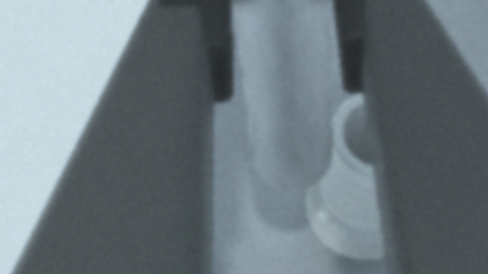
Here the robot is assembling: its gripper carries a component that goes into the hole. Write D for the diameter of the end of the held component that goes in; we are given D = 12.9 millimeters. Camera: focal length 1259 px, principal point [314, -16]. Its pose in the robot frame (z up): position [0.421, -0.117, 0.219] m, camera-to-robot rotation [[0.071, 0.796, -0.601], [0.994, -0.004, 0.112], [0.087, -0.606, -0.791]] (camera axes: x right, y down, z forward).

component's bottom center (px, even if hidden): [292, 157]
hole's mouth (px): [381, 133]
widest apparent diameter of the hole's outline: 79 px
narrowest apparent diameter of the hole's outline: 67 px
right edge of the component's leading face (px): [325, 162]
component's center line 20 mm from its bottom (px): [288, 89]
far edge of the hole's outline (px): [387, 100]
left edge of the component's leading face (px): [259, 152]
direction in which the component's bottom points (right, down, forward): [0.02, 0.61, 0.79]
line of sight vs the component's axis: 29.8°
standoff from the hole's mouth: 2.4 mm
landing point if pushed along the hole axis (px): [291, 165]
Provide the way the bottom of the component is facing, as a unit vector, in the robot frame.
[0.01, 0.10, -0.99]
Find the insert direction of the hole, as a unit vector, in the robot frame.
[0.00, 0.00, -1.00]
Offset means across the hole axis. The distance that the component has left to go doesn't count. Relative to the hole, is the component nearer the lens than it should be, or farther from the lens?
Nearer
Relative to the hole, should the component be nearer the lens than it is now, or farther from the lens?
Farther
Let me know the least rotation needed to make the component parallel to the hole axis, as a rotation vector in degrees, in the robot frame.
[-6, 1, 0]
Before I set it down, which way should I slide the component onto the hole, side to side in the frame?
Right
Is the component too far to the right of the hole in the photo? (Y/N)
N
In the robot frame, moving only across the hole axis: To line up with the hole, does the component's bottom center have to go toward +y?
yes
